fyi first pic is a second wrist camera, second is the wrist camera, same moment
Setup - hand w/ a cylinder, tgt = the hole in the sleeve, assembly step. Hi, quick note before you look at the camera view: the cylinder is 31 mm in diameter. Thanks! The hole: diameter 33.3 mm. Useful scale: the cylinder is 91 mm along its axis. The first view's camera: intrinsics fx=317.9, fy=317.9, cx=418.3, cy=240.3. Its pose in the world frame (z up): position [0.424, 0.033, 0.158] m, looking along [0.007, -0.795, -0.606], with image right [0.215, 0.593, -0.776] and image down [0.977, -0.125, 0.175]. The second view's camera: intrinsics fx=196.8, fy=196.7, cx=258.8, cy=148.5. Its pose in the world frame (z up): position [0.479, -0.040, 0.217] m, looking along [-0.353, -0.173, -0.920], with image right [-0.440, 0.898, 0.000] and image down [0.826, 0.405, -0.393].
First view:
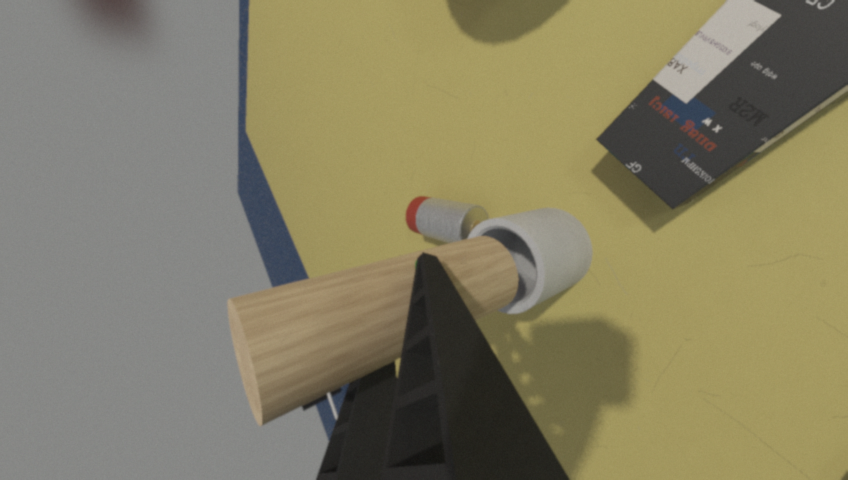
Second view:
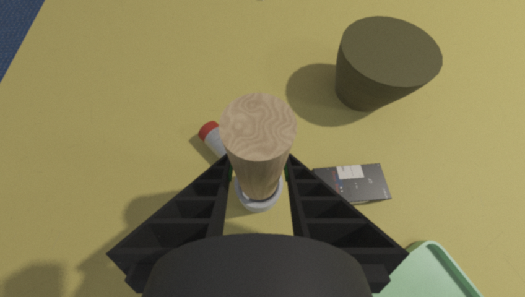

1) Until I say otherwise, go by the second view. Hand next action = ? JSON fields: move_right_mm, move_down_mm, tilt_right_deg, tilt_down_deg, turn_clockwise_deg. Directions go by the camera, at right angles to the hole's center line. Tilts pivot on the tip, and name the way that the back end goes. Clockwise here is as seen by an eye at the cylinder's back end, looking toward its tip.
{"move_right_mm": 0.0, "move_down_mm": -0.4, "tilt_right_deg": 0, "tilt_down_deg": 0, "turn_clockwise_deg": 0}
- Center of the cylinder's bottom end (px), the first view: (486, 272)
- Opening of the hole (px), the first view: (499, 266)
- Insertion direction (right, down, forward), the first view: [0.78, -0.17, 0.61]
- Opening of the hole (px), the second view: (258, 182)
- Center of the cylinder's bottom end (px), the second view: (258, 180)
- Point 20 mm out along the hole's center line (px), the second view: (258, 176)
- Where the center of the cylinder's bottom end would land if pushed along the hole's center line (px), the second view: (258, 183)
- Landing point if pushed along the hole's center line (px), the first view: (500, 267)
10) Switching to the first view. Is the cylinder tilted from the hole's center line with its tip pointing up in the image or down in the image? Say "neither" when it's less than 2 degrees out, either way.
neither
